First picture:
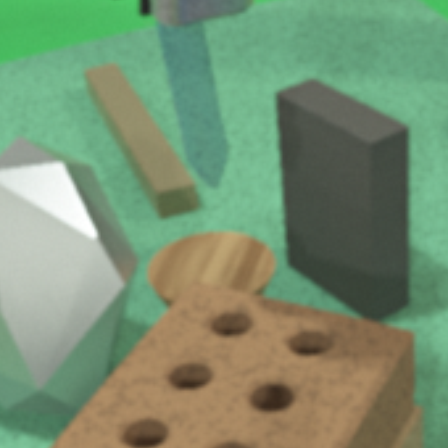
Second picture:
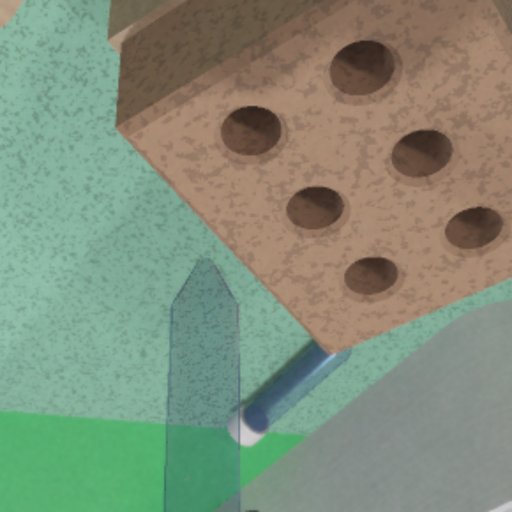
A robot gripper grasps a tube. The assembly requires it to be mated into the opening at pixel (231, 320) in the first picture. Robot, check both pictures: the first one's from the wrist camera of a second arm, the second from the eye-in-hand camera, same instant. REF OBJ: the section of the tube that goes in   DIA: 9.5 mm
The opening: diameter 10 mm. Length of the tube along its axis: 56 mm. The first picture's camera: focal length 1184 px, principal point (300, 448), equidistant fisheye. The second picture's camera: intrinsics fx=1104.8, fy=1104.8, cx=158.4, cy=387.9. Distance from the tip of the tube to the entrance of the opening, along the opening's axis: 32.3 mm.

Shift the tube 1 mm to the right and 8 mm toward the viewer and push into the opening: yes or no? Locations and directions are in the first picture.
No. Swing the tube's rear end 5 degrees to the right, pivoting on its tip. Then make that move, and guide it straight in.
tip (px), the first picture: (214, 186)
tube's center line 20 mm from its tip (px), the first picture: (197, 109)
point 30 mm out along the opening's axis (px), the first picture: (219, 213)
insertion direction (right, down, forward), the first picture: [0.05, 0.72, 0.69]
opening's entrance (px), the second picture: (251, 135)
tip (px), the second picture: (205, 263)
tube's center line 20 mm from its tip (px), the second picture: (203, 378)
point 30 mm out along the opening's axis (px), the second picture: (257, 265)
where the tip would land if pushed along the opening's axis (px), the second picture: (204, 121)
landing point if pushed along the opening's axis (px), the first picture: (226, 301)
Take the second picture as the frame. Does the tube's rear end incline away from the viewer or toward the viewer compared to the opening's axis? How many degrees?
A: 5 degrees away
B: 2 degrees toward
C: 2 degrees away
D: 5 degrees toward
A
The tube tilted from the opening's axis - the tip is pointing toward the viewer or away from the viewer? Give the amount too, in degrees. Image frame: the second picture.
toward, 5 degrees
